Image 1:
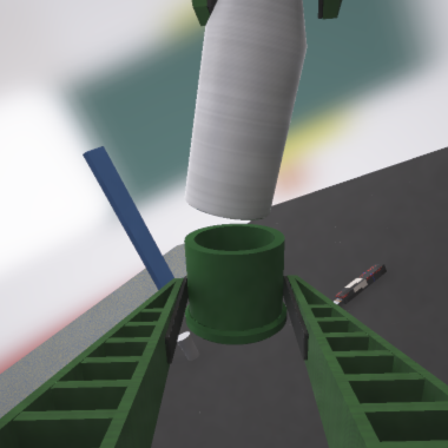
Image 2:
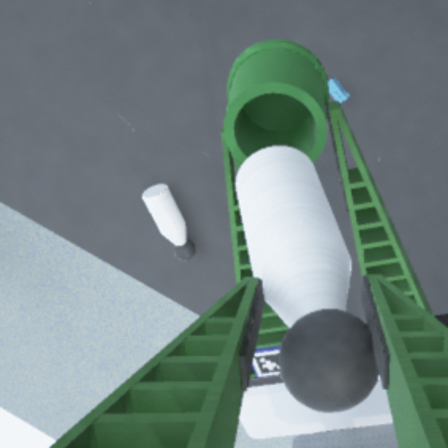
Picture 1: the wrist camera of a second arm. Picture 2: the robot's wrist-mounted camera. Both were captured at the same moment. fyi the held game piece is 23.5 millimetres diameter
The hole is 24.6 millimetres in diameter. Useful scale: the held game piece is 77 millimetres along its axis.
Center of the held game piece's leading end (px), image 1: (227, 205)
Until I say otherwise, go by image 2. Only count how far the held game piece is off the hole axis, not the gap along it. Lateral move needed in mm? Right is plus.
-1.2 mm
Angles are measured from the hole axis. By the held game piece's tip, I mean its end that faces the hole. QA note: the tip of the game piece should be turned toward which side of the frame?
Right
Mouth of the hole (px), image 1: (234, 237)
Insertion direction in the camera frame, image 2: [0.00, -0.70, 0.72]
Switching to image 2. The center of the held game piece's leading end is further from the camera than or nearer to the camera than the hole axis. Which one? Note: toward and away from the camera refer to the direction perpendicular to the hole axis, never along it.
Further
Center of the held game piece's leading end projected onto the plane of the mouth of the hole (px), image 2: (277, 159)
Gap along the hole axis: 11.9 mm
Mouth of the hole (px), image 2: (275, 132)
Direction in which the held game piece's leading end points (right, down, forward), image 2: [-0.20, -0.68, 0.70]
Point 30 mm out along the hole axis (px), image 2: (271, 191)
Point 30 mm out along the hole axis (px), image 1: (231, 132)
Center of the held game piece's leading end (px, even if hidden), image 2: (276, 181)
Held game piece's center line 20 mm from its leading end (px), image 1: (240, 128)
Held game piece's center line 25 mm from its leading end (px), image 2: (292, 234)
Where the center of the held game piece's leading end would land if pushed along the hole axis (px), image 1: (228, 247)
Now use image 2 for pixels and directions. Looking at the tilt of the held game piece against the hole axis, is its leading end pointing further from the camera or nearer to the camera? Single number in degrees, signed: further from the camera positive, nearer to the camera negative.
1
